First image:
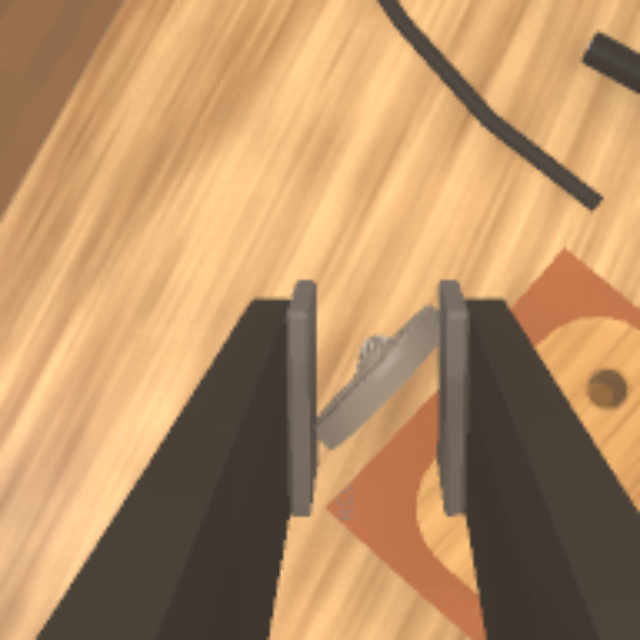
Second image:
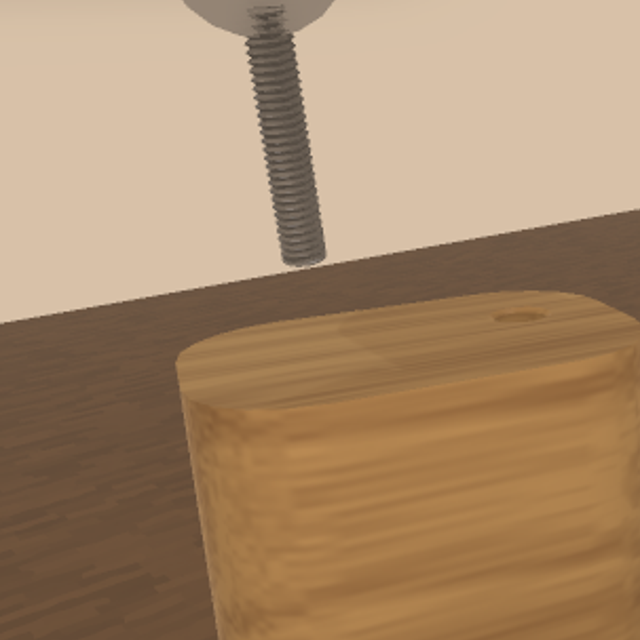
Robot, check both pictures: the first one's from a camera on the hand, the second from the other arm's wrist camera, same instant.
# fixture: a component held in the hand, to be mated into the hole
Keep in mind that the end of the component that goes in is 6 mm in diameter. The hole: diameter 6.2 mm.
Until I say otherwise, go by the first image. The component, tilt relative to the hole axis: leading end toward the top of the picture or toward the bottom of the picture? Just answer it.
up
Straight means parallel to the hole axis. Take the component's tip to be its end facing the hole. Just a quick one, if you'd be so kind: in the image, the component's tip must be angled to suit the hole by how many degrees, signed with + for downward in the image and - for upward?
+11°
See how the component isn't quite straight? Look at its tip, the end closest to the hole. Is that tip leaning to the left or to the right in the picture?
Left
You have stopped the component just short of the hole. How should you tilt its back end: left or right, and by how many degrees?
Left, 6°
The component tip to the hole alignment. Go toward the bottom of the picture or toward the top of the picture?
down
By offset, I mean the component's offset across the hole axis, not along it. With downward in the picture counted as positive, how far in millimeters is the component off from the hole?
-6.6 mm
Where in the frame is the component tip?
[379, 353]
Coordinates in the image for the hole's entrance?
[608, 389]
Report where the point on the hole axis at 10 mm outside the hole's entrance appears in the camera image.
[614, 383]
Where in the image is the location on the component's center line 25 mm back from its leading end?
[379, 366]
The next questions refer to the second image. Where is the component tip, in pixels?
[304, 258]
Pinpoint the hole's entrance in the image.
[520, 314]
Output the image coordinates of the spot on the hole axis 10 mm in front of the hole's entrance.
[514, 230]
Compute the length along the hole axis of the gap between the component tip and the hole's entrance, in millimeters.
4.0
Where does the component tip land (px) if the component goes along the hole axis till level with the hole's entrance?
[308, 287]
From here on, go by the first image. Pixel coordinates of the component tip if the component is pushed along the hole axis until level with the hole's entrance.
[381, 356]
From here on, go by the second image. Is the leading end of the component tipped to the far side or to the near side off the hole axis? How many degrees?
12° to the far side
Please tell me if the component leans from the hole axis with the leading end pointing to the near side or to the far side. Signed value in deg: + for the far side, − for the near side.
12
